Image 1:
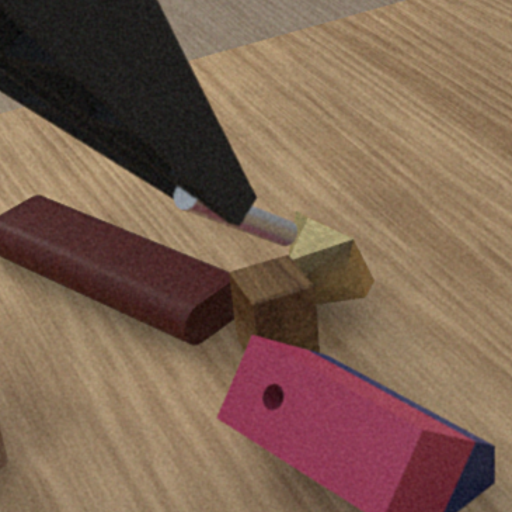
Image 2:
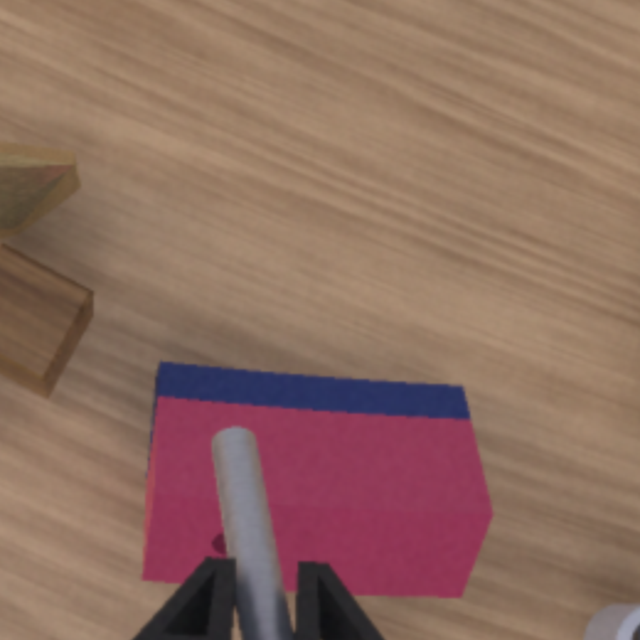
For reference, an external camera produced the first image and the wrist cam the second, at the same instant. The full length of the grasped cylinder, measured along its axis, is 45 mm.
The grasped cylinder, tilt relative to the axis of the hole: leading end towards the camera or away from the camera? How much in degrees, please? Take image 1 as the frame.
Away, 5.5°
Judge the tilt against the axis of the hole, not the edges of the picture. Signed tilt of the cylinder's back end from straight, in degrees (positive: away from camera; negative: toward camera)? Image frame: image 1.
-5.5°
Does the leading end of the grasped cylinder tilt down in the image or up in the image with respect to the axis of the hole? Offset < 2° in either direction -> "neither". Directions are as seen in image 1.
neither
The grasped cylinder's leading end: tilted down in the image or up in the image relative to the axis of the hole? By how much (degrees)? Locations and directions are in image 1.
Up, 0.4°
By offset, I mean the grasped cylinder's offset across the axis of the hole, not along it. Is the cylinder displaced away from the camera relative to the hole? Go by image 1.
No
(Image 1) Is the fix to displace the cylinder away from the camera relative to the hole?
Yes
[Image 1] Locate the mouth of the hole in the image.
[273, 396]
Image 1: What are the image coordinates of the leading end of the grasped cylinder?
[286, 233]
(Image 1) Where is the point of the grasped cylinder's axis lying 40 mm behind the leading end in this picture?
[197, 199]
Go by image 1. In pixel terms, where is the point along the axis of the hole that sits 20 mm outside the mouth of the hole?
[226, 386]
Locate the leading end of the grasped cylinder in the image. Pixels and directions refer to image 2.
[233, 443]
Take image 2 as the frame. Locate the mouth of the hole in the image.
[232, 543]
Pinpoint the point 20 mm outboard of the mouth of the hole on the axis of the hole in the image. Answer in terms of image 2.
[234, 627]
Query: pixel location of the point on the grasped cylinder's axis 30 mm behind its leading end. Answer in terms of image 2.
[259, 591]
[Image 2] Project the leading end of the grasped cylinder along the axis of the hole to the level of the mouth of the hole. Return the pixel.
[232, 376]
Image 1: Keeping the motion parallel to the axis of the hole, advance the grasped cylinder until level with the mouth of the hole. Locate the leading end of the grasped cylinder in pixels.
[321, 246]
